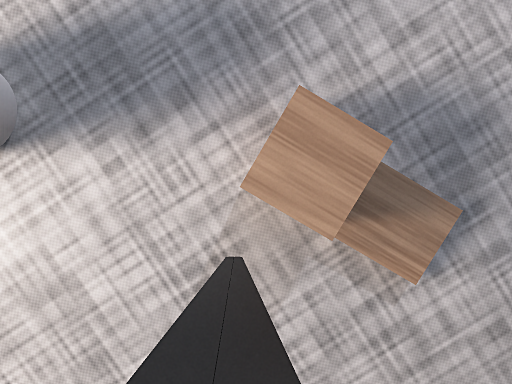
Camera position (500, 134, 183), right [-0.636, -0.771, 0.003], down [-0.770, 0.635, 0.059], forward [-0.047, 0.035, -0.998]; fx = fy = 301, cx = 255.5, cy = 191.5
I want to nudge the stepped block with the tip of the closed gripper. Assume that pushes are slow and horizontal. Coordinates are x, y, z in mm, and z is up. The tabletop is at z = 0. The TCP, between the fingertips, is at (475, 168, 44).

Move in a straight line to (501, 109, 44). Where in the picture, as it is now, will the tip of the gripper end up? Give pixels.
(296, 138)

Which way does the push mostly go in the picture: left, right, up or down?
up

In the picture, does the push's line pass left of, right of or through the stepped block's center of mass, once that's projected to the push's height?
Left of it

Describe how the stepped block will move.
It slides, and turns clockwise by about 30° (seen from above).

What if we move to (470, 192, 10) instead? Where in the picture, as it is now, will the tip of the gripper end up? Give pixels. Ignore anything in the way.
(211, 277)

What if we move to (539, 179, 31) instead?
(138, 171)

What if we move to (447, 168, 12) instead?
(269, 281)

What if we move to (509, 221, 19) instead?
(123, 262)

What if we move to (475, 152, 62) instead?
(261, 249)
